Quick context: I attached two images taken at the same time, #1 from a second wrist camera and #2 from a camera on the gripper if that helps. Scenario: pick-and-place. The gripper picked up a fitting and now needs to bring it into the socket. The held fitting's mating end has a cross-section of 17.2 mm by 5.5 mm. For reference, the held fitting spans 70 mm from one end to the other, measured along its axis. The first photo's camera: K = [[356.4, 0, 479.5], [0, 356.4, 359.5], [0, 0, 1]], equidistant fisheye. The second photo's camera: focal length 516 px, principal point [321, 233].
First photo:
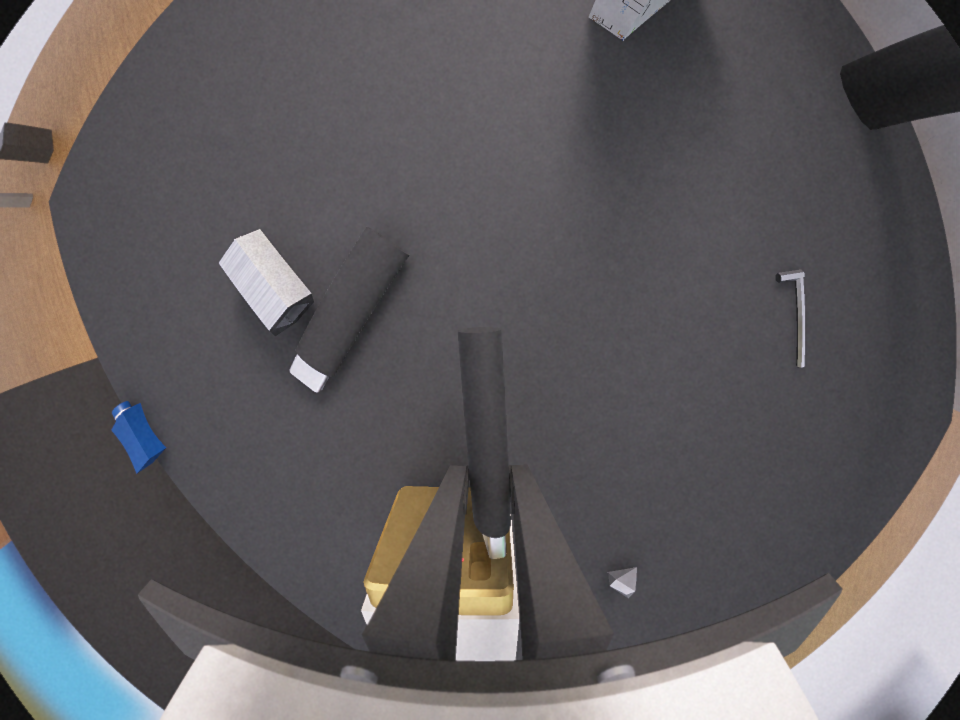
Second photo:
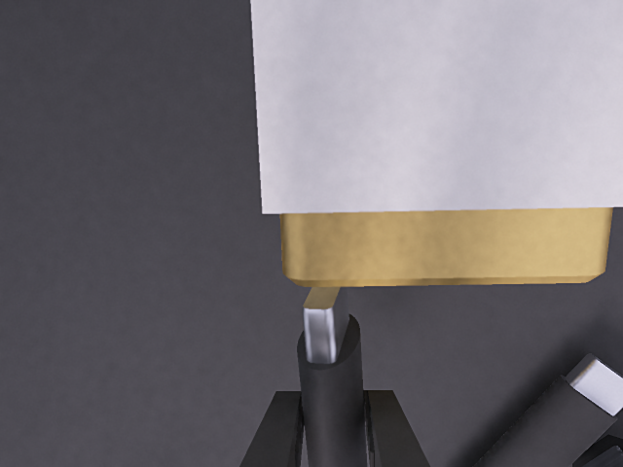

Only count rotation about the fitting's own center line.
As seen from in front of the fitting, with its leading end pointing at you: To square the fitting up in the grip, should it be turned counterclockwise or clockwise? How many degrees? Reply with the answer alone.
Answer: Counterclockwise, 11°
